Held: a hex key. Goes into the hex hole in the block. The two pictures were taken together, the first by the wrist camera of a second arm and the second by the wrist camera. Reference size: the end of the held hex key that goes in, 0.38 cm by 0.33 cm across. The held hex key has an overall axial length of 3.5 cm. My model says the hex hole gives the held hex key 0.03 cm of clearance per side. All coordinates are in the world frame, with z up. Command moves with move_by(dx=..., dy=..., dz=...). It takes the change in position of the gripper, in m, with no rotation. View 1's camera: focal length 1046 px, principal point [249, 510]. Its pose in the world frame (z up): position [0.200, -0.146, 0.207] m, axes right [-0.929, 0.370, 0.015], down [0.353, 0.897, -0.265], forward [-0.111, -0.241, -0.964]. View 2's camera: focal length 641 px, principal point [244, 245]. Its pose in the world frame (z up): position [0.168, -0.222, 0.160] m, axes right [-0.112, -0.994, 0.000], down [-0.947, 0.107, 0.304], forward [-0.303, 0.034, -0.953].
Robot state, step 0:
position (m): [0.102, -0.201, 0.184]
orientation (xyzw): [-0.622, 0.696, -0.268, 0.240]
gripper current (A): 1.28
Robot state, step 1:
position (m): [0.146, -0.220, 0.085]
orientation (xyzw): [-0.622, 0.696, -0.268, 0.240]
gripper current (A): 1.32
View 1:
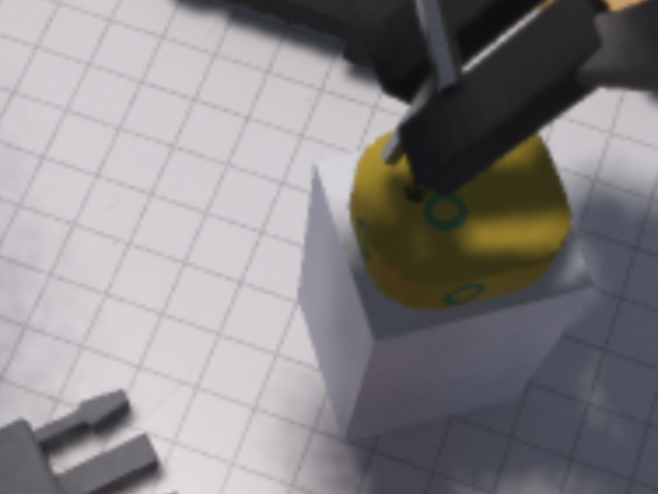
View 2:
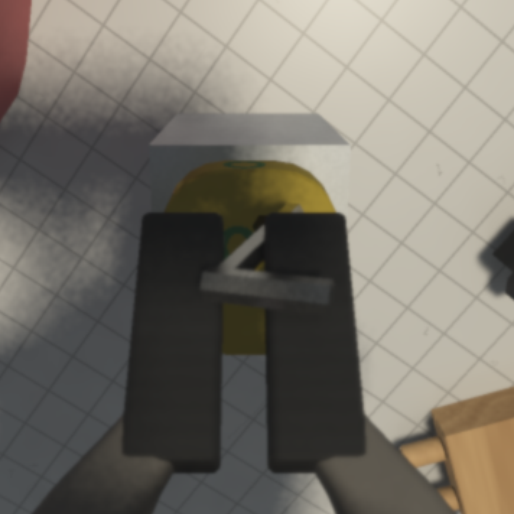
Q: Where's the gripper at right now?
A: [0.146, -0.220, 0.085]
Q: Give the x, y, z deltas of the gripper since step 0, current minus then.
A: [0.044, -0.019, -0.099]
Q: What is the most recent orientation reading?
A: [-0.622, 0.696, -0.268, 0.240]
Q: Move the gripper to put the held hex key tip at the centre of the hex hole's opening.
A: move_by(dx=-0.003, dy=0.005, dz=-0.005)
